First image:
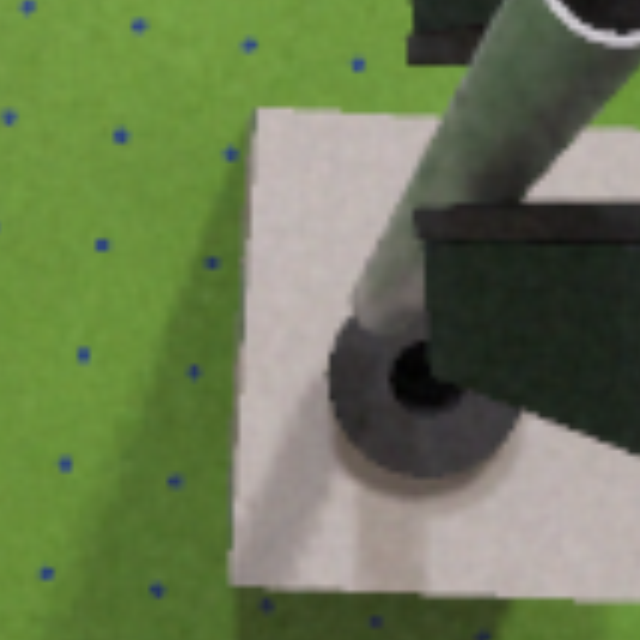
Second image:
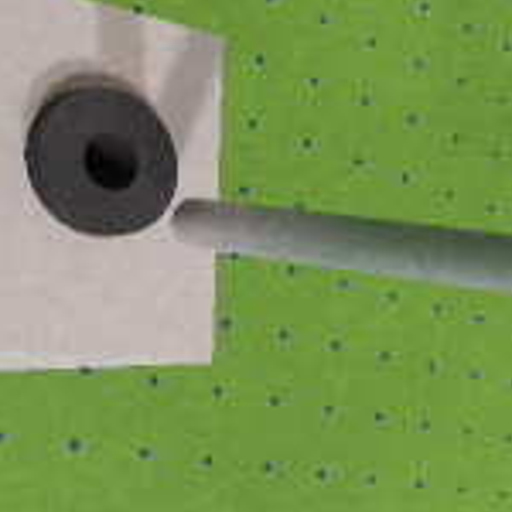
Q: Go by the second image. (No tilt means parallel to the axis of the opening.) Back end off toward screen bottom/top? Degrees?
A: Toward screen bottom, 8.6°
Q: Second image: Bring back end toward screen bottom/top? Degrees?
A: Toward screen top, 8.6°
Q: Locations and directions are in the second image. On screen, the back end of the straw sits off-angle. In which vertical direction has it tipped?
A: Down
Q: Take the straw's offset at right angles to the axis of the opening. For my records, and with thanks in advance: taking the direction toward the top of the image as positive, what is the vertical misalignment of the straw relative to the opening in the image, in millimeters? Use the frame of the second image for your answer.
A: -7.0 mm
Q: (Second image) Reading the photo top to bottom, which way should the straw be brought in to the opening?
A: Toward the top
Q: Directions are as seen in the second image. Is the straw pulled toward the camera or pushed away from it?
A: pushed
